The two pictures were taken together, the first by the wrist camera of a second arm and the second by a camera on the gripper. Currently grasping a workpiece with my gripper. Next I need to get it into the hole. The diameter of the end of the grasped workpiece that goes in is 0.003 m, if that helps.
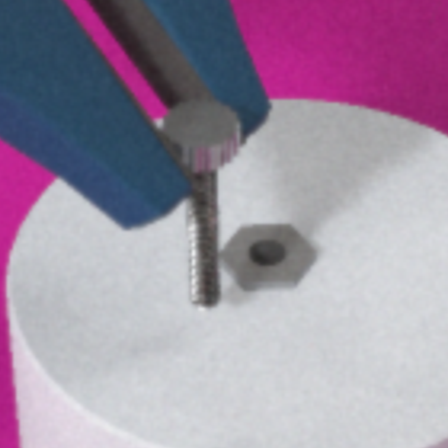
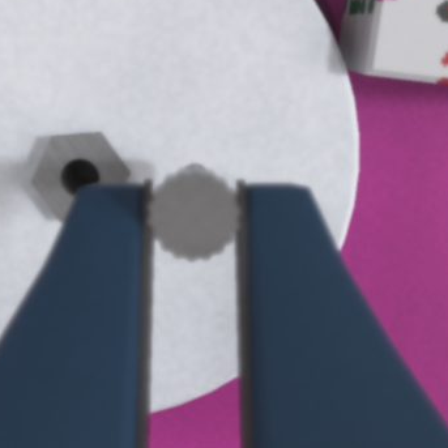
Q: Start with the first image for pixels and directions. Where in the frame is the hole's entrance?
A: (267, 252)

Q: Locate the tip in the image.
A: (205, 300)

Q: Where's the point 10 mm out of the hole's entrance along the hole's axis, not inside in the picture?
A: (266, 177)

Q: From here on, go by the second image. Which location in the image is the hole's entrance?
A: (80, 178)

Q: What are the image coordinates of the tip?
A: (194, 178)

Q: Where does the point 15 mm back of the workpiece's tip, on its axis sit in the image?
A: (194, 202)

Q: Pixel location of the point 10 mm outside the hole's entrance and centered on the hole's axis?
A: (69, 192)

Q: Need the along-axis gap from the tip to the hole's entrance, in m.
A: 0.0026

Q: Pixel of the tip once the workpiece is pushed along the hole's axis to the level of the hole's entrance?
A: (194, 175)

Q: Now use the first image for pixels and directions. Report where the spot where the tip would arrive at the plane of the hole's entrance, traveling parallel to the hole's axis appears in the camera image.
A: (206, 319)

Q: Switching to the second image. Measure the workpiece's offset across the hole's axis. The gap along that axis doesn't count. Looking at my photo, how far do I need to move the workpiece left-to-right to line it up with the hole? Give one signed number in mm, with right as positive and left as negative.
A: -11.3 mm

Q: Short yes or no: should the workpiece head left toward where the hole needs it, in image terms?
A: Yes
